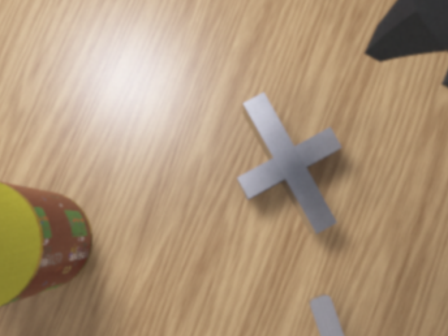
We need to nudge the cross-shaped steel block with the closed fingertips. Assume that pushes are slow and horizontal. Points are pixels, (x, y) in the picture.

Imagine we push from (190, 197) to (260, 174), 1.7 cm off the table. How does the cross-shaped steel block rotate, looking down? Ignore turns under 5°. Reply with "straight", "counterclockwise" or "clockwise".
straight
